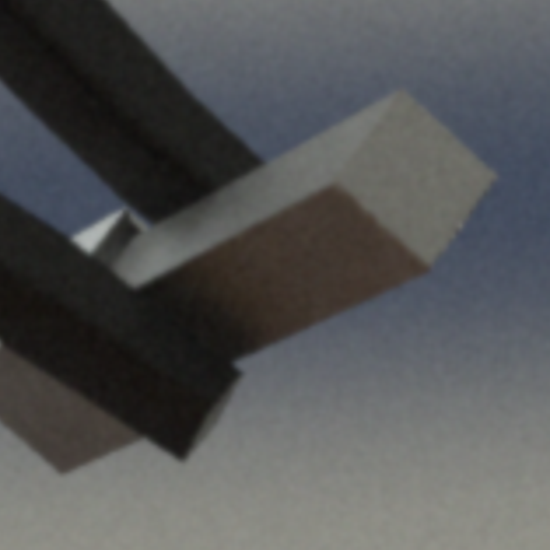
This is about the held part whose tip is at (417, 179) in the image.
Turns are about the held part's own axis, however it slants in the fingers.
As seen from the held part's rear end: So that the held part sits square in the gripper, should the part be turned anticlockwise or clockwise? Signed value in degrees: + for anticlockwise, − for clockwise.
4

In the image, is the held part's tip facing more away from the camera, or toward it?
toward

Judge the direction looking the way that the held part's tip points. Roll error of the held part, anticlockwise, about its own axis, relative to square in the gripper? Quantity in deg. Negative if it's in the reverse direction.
-4
